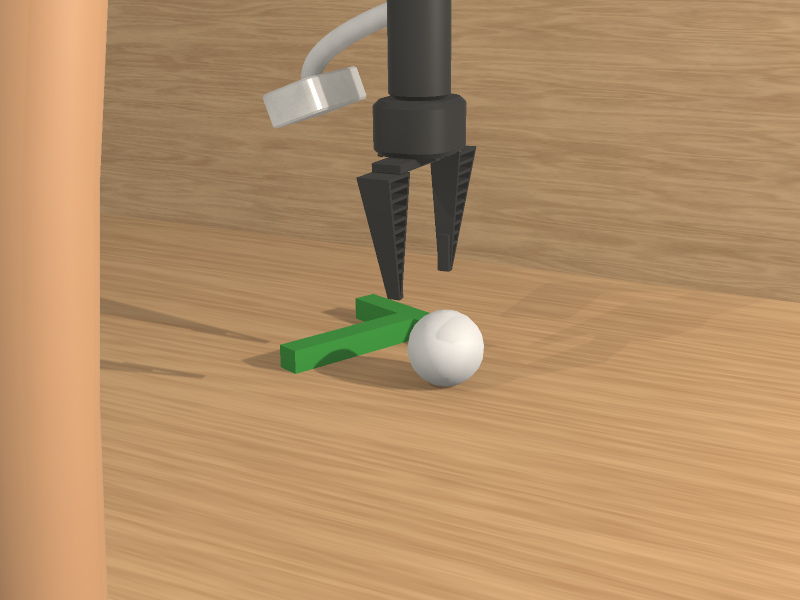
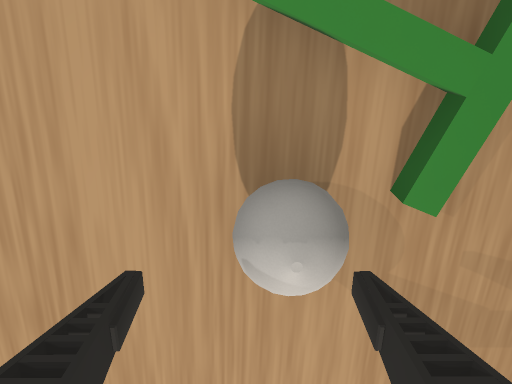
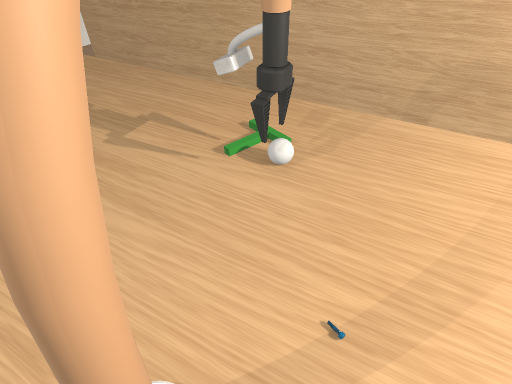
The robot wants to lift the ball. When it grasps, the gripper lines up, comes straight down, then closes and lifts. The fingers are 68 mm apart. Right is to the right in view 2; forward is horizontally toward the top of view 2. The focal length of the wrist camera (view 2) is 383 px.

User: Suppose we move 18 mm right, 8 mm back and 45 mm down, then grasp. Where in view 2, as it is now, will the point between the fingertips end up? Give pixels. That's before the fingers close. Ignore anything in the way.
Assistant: (290, 238)

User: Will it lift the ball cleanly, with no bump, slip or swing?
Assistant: Yes
